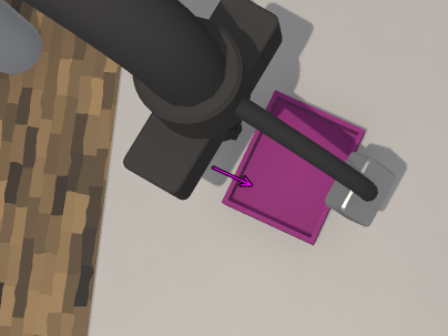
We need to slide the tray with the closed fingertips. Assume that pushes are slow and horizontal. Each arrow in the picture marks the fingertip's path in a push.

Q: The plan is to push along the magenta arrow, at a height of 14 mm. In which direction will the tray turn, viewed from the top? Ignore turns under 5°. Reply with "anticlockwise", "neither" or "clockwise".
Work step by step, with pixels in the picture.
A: The push goes from (213, 167) to (250, 184).
In the picture, it goes mostly right.
The center of mass is at (294, 168).
The push's line passes below the center of mass.
Pushing right, below the center of mass, turns it counterclockwise.
Answer: anticlockwise
